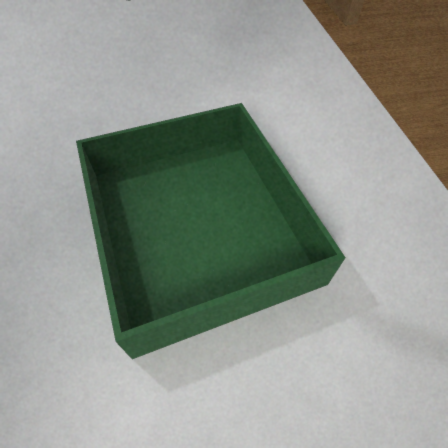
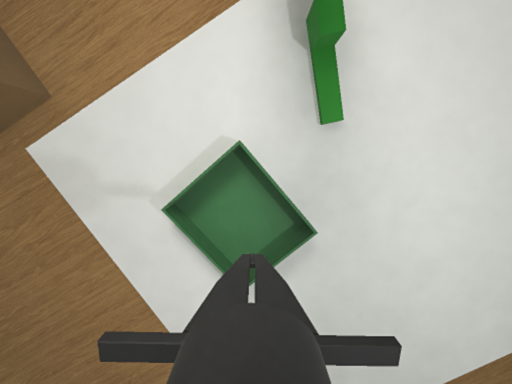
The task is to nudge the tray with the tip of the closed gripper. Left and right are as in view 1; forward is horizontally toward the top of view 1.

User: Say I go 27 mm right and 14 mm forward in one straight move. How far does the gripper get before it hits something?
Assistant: All the way
